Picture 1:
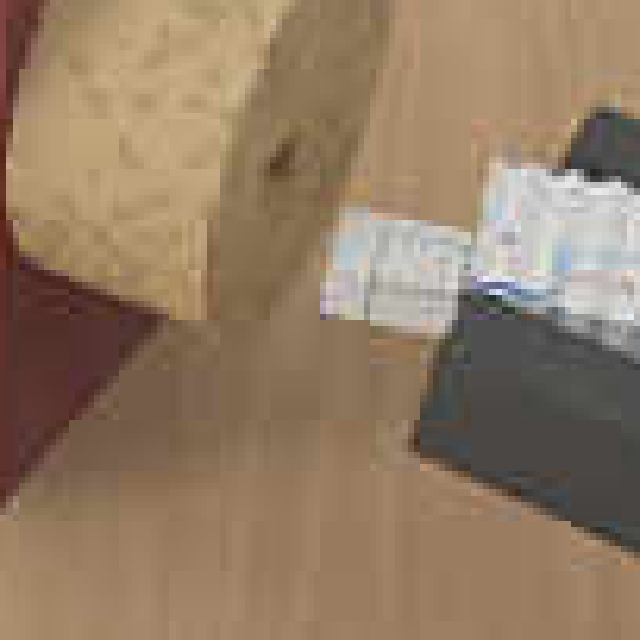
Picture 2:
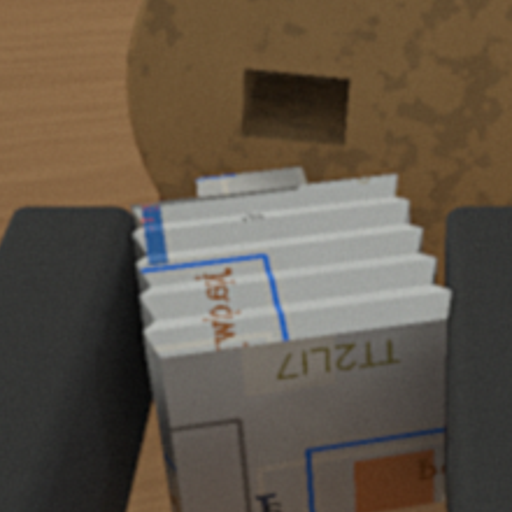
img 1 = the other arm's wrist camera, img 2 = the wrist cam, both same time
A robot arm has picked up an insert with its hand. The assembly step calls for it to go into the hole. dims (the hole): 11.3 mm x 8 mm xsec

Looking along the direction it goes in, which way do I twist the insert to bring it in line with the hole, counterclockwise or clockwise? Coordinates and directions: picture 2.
Twist it 6° clockwise.

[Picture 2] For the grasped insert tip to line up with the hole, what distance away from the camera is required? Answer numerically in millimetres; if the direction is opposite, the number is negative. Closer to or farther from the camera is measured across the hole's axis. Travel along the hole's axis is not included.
-7

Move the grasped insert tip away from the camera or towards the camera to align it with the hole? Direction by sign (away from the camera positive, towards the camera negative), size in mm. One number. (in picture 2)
-7
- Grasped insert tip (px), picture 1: [332, 259]
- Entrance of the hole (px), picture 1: [277, 174]
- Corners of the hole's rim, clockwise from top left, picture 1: [301, 124], [292, 178], [253, 224], [261, 169]
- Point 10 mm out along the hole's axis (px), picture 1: [352, 200]
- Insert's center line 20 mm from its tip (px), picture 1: [495, 292]
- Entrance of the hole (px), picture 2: [295, 108]
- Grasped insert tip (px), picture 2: [251, 203]
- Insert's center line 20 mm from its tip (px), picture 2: [279, 310]
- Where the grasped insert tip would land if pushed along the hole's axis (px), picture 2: [260, 159]
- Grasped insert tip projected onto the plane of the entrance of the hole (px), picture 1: [259, 232]
